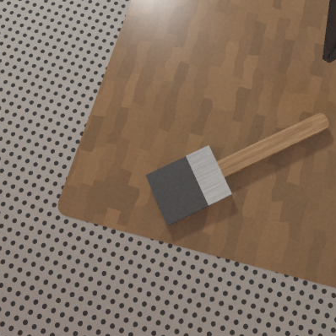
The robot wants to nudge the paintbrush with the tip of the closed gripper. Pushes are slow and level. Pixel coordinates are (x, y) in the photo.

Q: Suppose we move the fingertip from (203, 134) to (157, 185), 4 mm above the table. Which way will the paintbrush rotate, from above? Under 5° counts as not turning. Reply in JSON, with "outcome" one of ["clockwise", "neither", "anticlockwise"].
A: {"outcome": "anticlockwise"}
